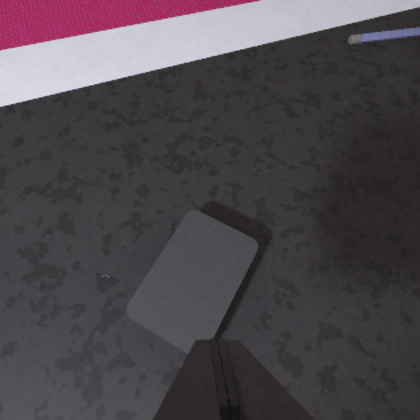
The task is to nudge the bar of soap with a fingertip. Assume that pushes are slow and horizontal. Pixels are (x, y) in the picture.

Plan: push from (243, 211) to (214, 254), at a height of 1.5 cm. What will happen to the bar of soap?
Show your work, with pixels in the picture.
In the picture, it goes mostly down.
The center of mass is at (195, 282).
The push's line passes through the center of mass.
Pushing down, through the center of mass, slides it with almost no turn.
Answer: It slides along with almost no turn.
